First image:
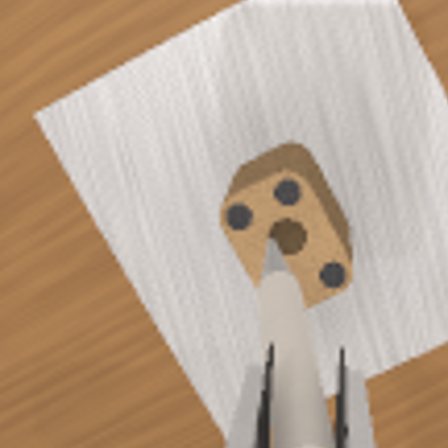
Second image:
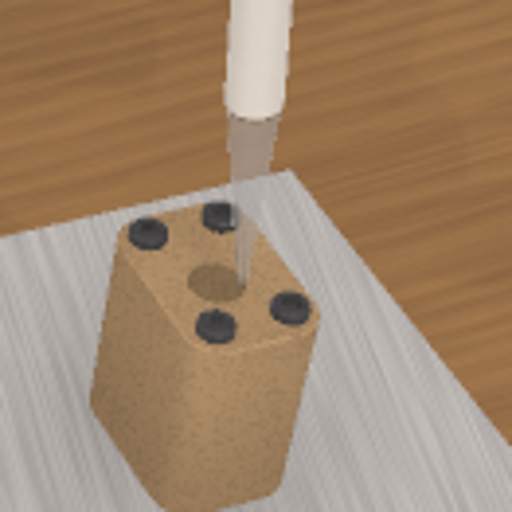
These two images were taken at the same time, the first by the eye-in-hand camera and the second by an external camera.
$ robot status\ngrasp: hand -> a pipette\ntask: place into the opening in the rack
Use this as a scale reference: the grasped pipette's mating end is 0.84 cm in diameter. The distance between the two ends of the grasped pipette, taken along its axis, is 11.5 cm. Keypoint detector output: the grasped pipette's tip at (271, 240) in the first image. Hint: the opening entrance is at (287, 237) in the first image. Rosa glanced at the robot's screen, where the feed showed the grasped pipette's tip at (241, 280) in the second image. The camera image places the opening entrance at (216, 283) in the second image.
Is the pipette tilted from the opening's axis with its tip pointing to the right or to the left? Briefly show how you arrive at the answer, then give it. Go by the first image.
Tip at (271, 240)
50 mm back along its center line: (282, 313)
If it were straight, that would be at (257, 312)
The difference has a component of 25.3 px to the right
At about 4.98 px/mm, that's 25.3 / 4.98 = 5.1 mm
Its back end leans asin(5.1 / 50) = 6° that way, so its tip points to the left
So: left

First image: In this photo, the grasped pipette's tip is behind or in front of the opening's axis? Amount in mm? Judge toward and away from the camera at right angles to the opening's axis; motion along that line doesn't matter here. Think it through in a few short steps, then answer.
The first image: tip at (271, 240), opening at (287, 237)
The second image: tip at (241, 280), opening at (216, 283)
Let g be the gap along the axis, d the offset away from the first image's camera, and s the offset to the right in the first image
s ≈ -3.9 mm
In the first image it looks 1.5 mm out along the axis: 0.29 g + 0.96 d + 0.03 s = 1.5
In the second image it looks 1.3 mm out along the axis: 0.76 g + 0.65 d + 0.02 s = 1.3
Solving: g = 0.5 mm, d = 1.5 mm
So: 1.5 mm behind

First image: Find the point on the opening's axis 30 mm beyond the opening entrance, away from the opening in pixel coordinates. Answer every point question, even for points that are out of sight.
(282, 275)

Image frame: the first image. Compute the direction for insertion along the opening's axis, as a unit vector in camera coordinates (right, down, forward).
[0.05, -0.22, 0.97]

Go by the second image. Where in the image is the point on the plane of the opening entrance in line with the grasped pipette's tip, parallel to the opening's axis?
(241, 282)

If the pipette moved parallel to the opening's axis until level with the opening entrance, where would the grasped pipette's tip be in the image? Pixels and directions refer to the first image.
(271, 240)

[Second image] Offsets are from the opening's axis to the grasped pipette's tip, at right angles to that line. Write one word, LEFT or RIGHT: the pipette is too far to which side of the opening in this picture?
RIGHT
